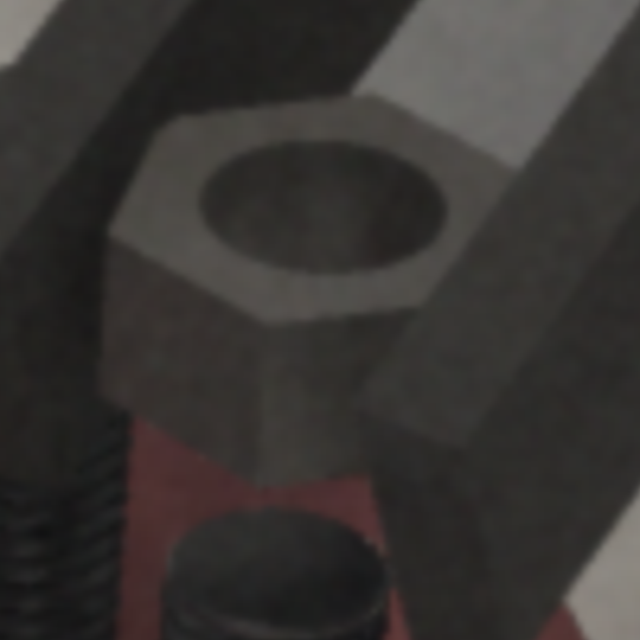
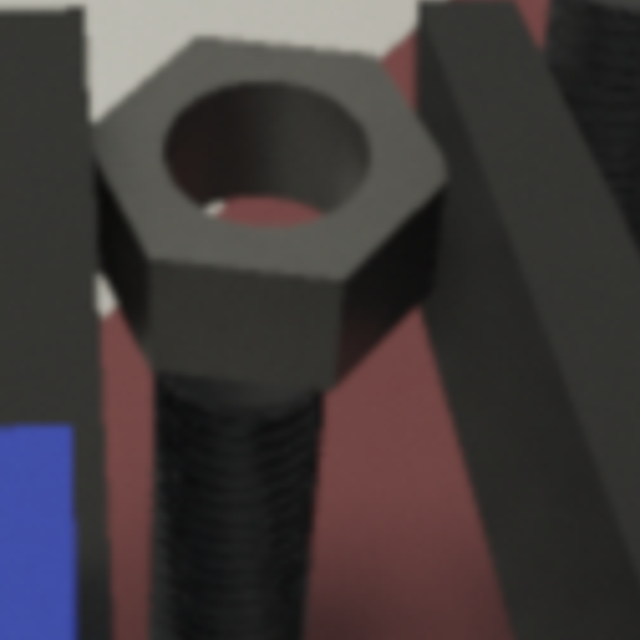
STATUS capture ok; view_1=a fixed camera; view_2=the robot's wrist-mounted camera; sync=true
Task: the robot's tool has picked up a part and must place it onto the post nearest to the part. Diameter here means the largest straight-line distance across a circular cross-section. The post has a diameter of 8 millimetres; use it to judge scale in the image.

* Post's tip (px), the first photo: [278, 566]
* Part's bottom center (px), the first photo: [310, 374]
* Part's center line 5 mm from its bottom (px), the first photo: [319, 251]
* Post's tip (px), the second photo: [242, 341]
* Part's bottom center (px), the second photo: [261, 269]
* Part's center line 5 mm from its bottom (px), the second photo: [265, 183]
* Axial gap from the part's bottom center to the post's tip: 6.7 mm
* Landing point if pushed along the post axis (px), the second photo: [255, 372]
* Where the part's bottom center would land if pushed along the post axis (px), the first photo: [295, 538]
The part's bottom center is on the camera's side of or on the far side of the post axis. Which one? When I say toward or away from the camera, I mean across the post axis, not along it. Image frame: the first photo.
Far side
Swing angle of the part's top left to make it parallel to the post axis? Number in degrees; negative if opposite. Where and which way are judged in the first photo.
-1
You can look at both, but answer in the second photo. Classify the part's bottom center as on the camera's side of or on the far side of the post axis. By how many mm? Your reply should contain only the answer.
1.7 mm to the camera's side
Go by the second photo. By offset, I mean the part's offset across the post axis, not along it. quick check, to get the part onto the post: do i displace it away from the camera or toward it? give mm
away from the camera, 1.7 mm
